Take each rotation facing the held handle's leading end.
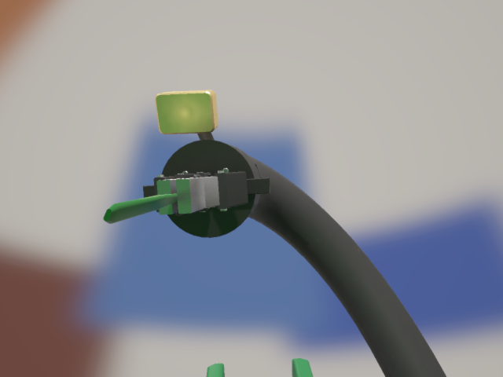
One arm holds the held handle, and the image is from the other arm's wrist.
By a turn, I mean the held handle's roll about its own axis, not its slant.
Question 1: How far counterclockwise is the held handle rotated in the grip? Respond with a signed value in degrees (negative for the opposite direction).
-30
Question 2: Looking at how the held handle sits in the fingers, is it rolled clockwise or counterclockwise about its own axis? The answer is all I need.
Clockwise
